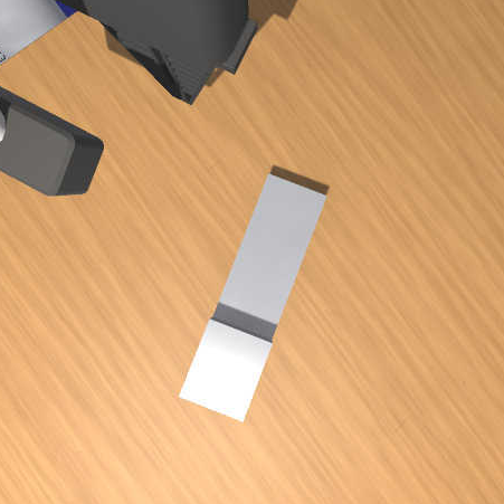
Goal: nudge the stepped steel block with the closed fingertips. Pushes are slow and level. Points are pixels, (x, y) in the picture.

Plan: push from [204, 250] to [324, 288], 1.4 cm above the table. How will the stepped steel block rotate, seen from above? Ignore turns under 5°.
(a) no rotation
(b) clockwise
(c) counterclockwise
b
